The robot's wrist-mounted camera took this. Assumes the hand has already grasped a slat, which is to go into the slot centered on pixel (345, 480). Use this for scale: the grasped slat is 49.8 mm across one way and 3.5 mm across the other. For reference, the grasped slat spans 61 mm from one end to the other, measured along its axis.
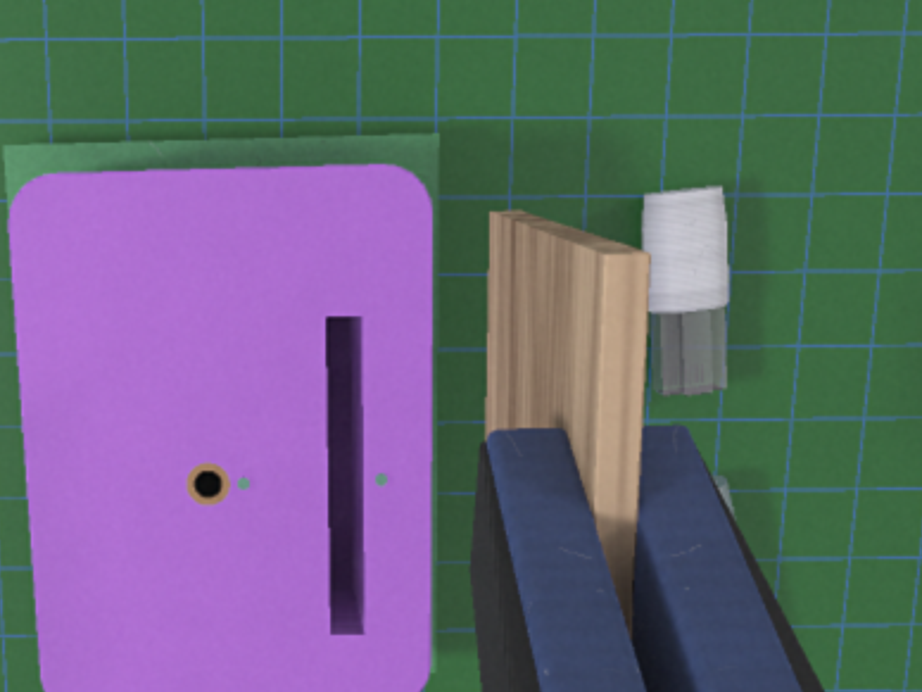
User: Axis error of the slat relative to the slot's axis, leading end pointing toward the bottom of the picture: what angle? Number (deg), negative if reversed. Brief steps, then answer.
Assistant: Leading end at (500, 417)
50 mm back along its center line: (585, 527)
If it were straight, that would be at (601, 514)
The difference has a component of 13.8 px toward the bottom of the picture
At about 10.93 px/mm, that's 13.8 / 10.93 = 1.3 mm
Its rear end leans asin(1.3 / 50) = 1° that way, so its leading end points toward the top of the picture
So: -1

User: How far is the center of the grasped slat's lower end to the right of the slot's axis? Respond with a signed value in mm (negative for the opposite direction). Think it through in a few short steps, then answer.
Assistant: Leading end at (500, 417), slot at (345, 480)
Gap along the axis ≈ 46.4 mm
Pushed straight in, it lands at (447, 365)
Its miss has a component of 98.6 px to the right
Scale that way ≈ 6.32 px/mm
Offset = 98.6 / 6.32 = 15.6 mm
So: 15.6

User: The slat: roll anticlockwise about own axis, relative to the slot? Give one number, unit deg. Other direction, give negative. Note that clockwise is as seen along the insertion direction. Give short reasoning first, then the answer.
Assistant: Across its leading end, its midline runs from (485, 417) to (514, 416)
Matched to the slot, that would run from (485, 417) to (514, 416)
So it's rolled about 0°
So: 0

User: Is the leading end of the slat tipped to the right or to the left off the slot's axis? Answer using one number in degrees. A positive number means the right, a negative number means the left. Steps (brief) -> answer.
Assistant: Leading end at (500, 417)
50 mm back along its center line: (585, 527)
If it were straight, that would be at (601, 514)
The difference has a component of 15.1 px to the left
At about 11.21 px/mm, that's 15.1 / 11.21 = 1.3 mm
Its rear end leans asin(1.3 / 50) = 1° that way, so its leading end points to the right
So: 1

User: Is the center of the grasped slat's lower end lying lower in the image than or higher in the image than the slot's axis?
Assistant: higher

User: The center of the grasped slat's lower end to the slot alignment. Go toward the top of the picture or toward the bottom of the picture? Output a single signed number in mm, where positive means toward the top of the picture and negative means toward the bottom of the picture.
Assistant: -18.3

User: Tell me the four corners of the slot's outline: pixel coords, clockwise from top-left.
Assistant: (325, 316), (362, 315), (364, 634), (330, 635)

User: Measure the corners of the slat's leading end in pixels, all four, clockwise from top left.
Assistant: (489, 211), (519, 210), (509, 606), (482, 607)

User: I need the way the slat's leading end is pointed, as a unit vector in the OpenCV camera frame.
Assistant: [0.01, -0.28, 0.96]
